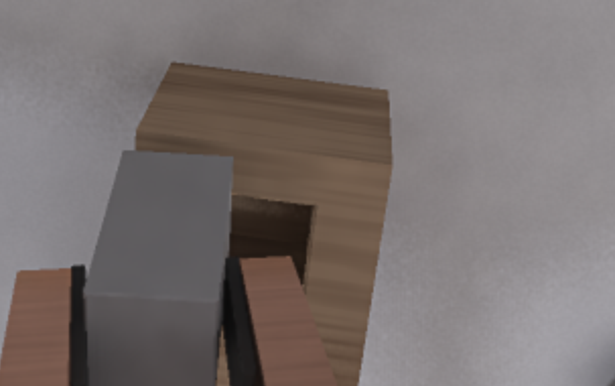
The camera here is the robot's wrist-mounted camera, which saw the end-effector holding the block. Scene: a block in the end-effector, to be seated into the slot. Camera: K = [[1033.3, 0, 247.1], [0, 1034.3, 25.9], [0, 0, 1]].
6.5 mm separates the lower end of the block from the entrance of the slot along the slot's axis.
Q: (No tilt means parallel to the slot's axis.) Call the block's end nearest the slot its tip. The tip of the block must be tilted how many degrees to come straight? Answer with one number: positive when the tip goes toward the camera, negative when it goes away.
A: -6°

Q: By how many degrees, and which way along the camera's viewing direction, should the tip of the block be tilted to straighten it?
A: 6° away from the camera

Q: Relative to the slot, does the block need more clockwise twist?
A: Yes.

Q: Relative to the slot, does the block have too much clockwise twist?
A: No.

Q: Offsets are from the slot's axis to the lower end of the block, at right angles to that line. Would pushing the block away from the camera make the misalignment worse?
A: No

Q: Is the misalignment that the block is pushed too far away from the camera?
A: No

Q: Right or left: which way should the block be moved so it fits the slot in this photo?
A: right

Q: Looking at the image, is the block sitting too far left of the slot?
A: Yes

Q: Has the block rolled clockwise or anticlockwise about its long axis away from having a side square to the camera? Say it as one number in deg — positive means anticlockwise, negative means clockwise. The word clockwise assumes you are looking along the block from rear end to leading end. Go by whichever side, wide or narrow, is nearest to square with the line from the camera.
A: 8
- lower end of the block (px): (177, 198)
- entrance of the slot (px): (252, 248)
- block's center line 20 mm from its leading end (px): (161, 285)
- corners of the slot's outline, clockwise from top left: (203, 192), (313, 207), (300, 303), (194, 287)
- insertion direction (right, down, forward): [0.11, -0.31, 0.95]
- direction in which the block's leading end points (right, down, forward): [0.04, -0.43, 0.90]
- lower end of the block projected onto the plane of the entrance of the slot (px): (184, 178)
